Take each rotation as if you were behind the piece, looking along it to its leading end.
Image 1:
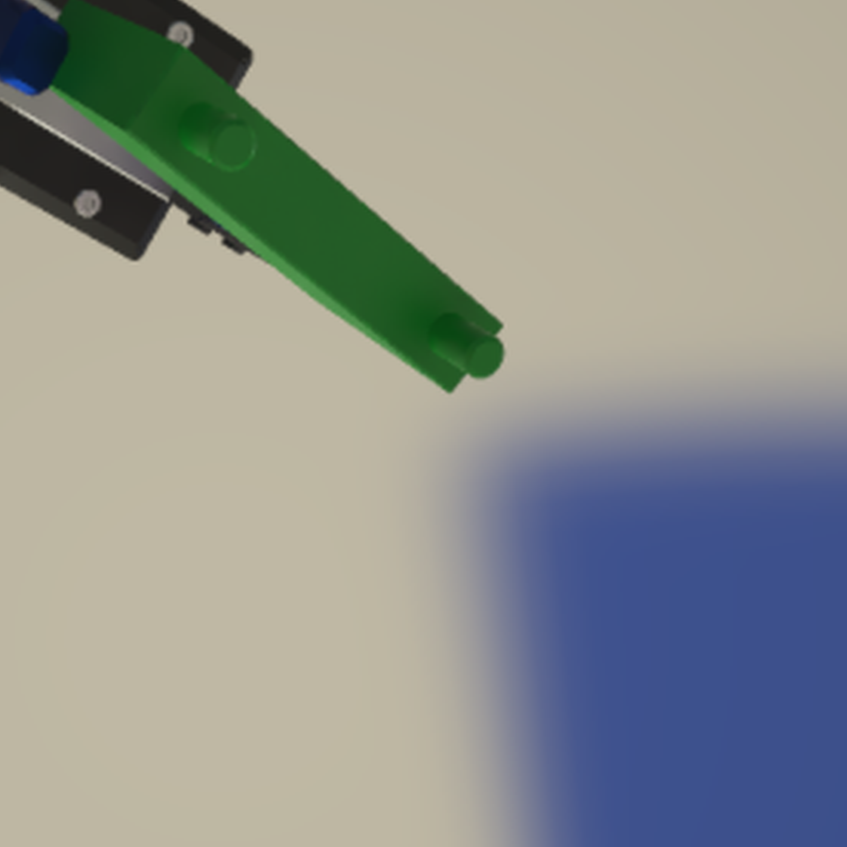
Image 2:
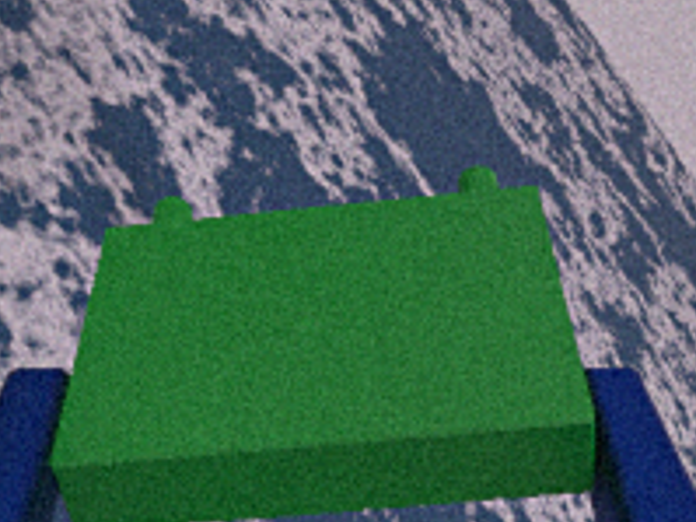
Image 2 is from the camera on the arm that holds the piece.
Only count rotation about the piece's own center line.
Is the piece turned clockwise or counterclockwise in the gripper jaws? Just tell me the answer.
Counterclockwise
